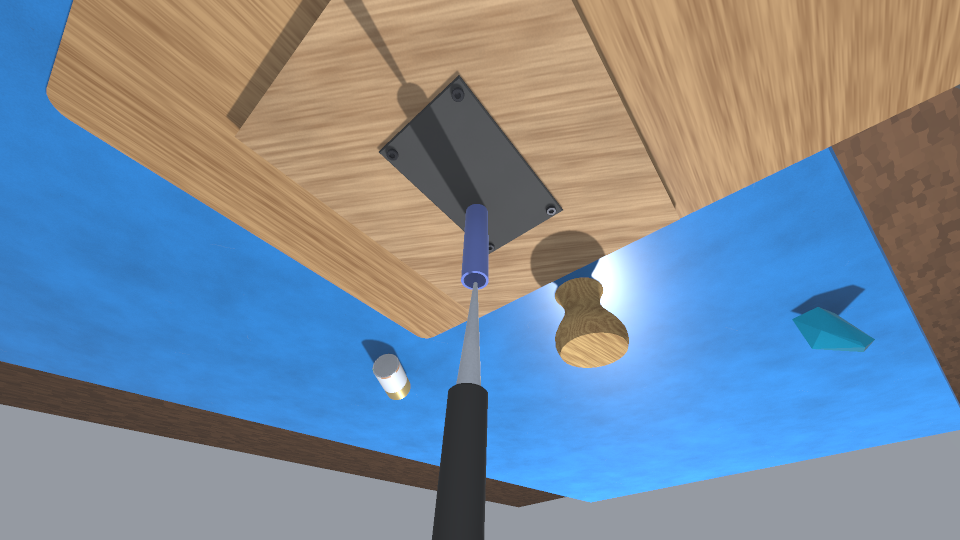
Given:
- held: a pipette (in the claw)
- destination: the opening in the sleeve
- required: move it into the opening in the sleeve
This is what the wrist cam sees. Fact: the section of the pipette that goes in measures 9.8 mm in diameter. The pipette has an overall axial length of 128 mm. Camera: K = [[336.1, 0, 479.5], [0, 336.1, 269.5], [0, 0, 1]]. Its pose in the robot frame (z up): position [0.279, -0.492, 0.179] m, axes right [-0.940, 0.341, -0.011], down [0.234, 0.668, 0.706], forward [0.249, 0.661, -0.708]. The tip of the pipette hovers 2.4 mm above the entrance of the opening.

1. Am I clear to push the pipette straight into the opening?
Not yet. Move the pipette 1 mm away from the camera. Then slide it straight in.
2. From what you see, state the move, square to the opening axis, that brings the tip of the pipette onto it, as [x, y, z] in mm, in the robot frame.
[0.6, 0.5, 0.0]
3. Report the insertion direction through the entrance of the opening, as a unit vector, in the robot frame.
[0.00, 0.00, -1.00]
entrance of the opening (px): x=474, y=280
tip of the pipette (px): x=475, y=283
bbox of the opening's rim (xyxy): [463, 272, 486, 288]
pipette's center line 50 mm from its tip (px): x=468, y=381
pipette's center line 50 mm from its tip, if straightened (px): x=472, y=380
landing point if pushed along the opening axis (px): x=475, y=279
